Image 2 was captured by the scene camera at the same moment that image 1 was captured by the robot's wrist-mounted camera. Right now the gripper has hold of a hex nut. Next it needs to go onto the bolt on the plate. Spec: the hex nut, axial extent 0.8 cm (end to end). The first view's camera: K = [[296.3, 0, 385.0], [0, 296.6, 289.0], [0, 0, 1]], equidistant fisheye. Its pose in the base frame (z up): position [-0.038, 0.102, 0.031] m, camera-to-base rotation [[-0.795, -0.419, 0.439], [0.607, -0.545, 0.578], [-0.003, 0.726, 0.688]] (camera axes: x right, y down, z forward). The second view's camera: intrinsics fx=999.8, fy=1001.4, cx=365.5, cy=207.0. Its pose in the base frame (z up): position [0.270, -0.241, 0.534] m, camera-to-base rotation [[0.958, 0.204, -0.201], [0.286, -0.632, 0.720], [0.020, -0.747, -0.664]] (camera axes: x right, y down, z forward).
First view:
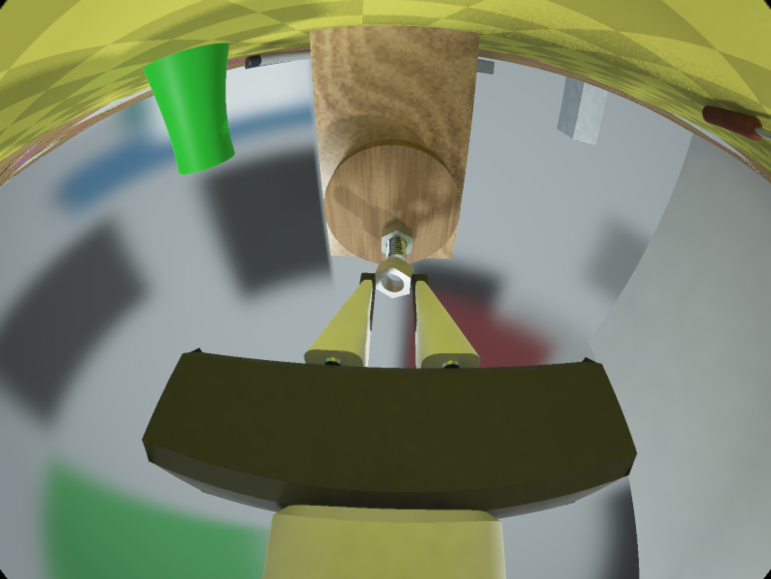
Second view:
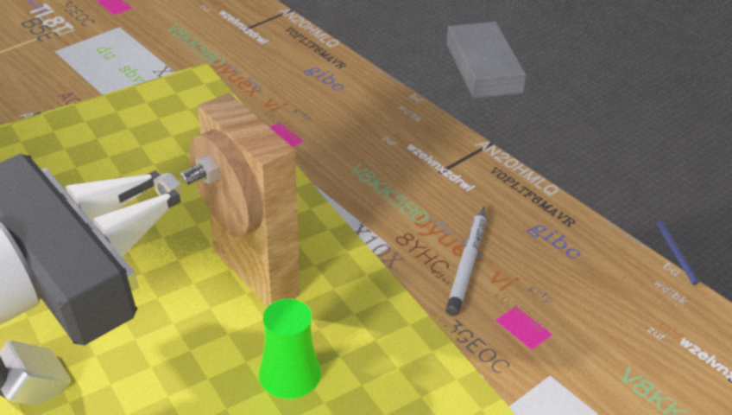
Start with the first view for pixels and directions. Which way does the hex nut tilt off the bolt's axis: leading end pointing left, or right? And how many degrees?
12 degrees right
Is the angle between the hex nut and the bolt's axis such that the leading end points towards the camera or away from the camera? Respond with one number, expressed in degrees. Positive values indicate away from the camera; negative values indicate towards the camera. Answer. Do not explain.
1
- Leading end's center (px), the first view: (396, 271)
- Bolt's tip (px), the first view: (396, 261)
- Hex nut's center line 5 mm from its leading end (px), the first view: (394, 278)
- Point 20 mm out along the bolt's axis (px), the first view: (396, 290)
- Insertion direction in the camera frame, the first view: [0.04, -0.69, 0.73]
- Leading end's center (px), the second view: (173, 184)
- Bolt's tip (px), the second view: (182, 179)
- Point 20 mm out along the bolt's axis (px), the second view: (155, 192)
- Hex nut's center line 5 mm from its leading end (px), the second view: (167, 188)
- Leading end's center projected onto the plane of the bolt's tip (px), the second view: (182, 179)
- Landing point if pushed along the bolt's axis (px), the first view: (396, 262)
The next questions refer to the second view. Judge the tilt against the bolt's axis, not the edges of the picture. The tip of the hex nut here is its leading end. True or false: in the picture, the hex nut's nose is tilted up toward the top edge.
True
